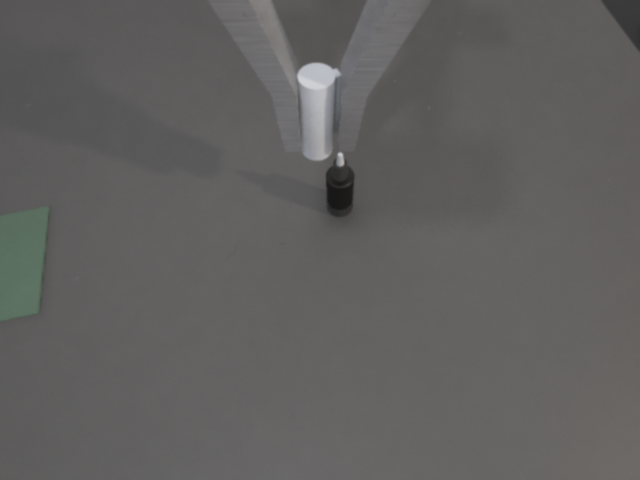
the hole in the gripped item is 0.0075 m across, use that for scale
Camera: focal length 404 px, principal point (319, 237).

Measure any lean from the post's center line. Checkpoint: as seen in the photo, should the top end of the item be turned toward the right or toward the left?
left
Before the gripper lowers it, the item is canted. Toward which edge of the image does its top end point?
Right
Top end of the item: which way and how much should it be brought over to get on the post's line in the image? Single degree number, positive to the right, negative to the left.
-2.3°
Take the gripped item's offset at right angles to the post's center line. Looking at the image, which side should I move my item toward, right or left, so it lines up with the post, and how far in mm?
Right, 8.6 mm
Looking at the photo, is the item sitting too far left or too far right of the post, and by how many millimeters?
Too far left, 8.6 mm
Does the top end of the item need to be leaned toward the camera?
Yes
